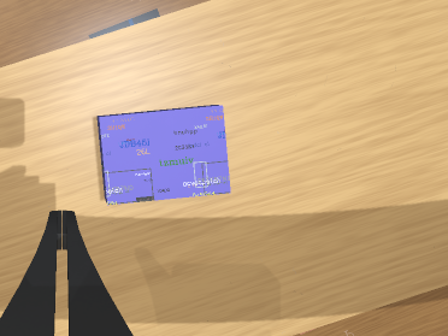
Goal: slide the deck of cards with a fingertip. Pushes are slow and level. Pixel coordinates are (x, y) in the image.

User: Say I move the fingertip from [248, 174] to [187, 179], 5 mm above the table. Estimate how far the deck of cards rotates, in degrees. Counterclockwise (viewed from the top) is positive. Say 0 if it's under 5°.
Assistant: -17
